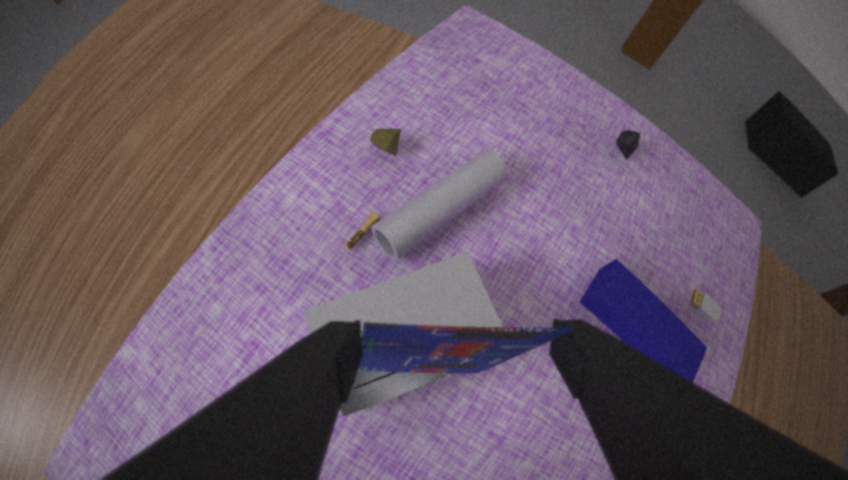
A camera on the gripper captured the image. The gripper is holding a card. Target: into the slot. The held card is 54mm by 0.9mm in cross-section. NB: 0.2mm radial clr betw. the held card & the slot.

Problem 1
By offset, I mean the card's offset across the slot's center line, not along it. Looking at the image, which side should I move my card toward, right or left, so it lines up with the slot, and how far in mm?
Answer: Left, 5.1 mm
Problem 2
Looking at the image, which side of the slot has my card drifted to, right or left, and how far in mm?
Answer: Right, 5.1 mm
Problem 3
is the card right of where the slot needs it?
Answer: yes
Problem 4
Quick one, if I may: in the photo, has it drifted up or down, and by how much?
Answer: Down, 2.5 mm
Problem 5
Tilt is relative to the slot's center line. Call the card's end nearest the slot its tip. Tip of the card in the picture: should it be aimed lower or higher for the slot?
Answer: higher
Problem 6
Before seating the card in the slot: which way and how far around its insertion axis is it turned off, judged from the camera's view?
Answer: clockwise 24°
